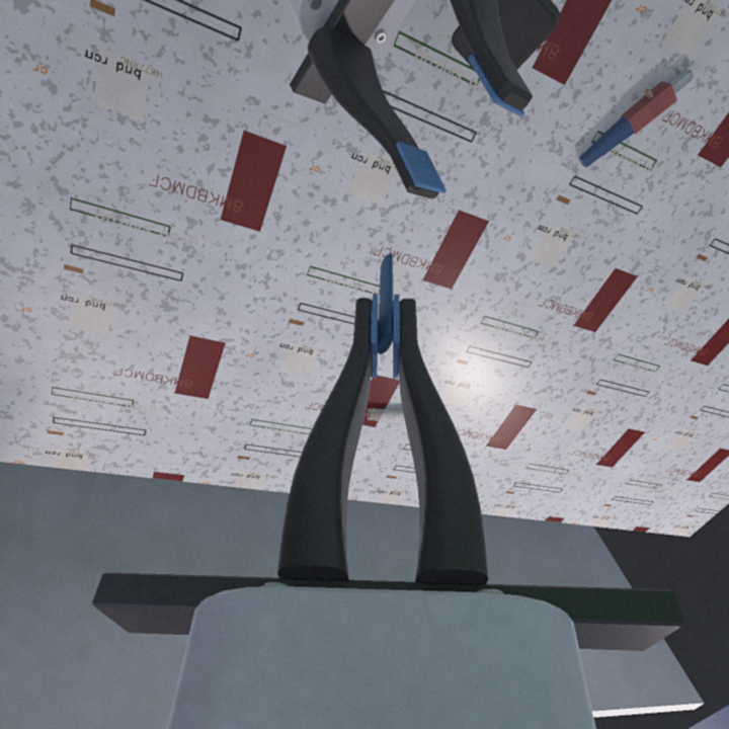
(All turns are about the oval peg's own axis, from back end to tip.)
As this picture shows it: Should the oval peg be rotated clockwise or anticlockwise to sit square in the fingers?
anticlockwise
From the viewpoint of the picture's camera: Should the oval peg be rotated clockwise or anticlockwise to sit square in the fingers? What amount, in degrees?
anticlockwise, 24 deg
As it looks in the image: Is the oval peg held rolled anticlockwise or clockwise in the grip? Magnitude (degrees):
clockwise, 24 deg
